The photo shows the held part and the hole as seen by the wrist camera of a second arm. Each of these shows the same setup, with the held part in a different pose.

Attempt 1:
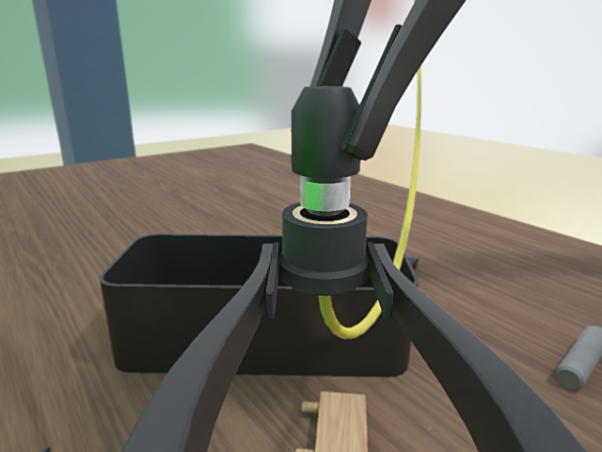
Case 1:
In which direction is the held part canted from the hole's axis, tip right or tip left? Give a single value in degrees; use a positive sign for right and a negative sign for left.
0.0
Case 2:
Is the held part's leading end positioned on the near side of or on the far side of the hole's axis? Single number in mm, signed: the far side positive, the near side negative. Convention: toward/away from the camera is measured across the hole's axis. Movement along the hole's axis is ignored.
0.0
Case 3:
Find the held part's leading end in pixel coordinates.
x=324, y=210
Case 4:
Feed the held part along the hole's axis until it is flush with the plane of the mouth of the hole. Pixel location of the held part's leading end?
x=324, y=212

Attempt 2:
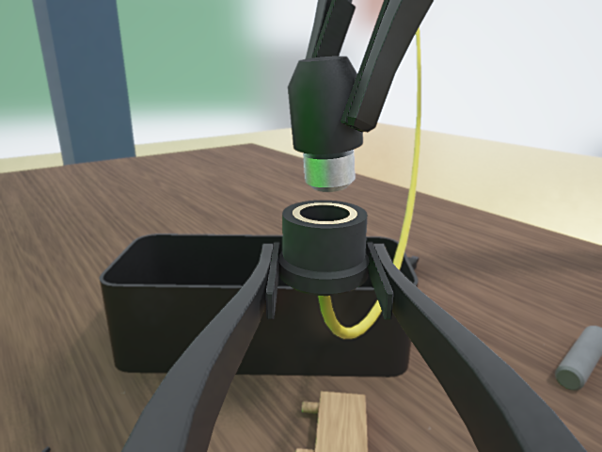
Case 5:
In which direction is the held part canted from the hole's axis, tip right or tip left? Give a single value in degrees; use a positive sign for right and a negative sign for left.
4.6
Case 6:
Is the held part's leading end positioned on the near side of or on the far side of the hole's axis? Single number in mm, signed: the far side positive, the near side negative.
0.3
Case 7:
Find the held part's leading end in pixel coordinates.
x=330, y=186
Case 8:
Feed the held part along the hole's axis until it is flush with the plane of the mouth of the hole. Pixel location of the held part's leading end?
x=329, y=212

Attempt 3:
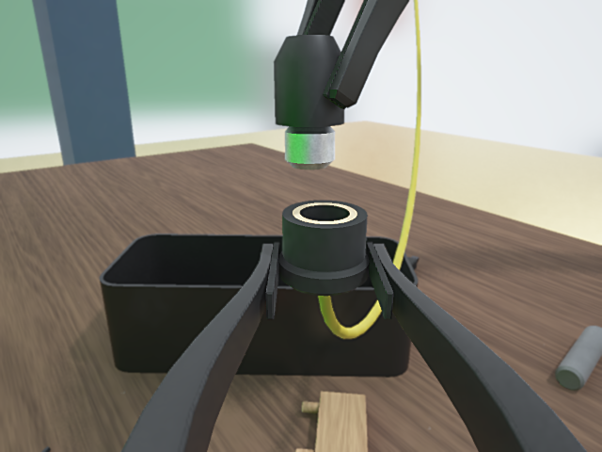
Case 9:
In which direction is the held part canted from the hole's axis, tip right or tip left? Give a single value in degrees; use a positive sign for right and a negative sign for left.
0.6
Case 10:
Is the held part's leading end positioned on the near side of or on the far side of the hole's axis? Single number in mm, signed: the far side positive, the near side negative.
2.7
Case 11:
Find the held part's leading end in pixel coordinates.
x=309, y=166
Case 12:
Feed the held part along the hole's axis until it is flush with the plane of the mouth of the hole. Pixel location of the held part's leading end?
x=309, y=210
